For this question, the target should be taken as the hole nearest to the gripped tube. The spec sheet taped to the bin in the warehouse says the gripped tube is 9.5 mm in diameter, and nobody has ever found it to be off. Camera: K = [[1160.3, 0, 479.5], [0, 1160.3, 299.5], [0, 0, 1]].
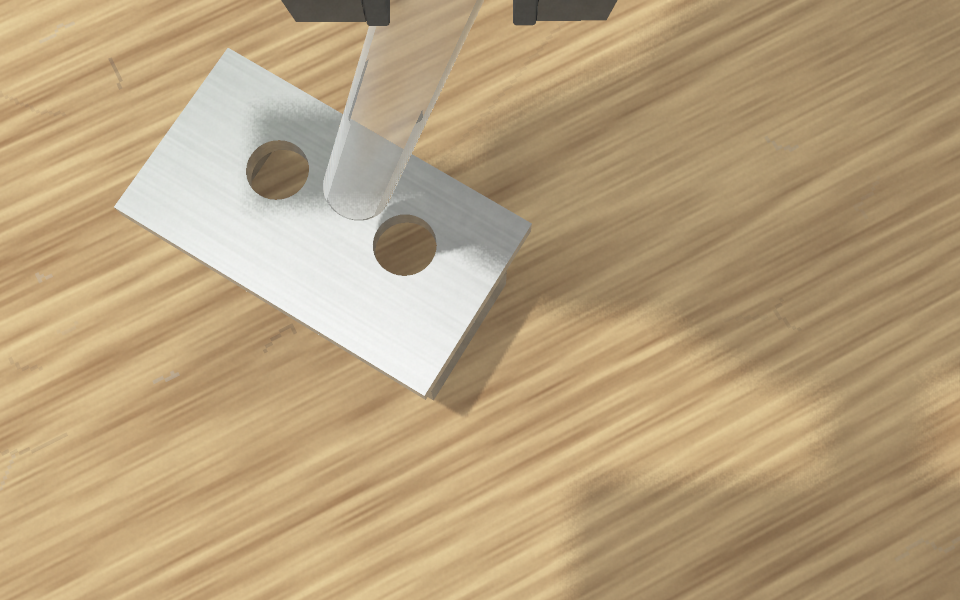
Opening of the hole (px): (404, 244)
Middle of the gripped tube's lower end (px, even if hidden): (356, 190)
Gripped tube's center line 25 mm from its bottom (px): (384, 118)
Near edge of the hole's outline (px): (413, 274)
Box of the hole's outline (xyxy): [372, 214, 436, 275]
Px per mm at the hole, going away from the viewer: 6.0
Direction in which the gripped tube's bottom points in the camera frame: [-0.23, 0.25, 0.94]
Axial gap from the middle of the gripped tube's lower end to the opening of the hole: 24.7 mm
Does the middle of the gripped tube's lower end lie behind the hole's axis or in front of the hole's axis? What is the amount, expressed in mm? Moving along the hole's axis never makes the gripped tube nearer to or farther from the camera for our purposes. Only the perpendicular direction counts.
Behind, 2.0 mm
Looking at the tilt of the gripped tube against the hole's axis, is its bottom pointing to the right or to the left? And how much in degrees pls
Left, 13.3 degrees
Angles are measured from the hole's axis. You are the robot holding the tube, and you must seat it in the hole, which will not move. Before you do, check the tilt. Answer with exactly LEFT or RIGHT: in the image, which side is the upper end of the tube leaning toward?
RIGHT
